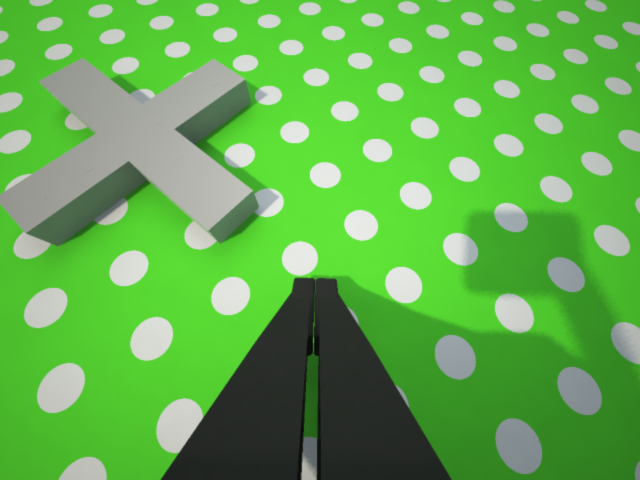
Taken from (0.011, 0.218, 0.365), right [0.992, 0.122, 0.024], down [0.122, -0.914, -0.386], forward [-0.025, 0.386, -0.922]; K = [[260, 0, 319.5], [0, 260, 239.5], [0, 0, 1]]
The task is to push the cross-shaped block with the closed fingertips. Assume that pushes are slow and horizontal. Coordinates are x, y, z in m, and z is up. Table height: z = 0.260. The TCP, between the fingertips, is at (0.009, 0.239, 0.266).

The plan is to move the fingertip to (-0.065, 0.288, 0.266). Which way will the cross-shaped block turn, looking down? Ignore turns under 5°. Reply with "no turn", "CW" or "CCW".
no turn

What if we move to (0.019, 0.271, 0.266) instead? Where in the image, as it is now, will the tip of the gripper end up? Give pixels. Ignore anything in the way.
(348, 216)

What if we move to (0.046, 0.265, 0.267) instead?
(410, 237)

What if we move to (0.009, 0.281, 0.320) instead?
(337, 78)
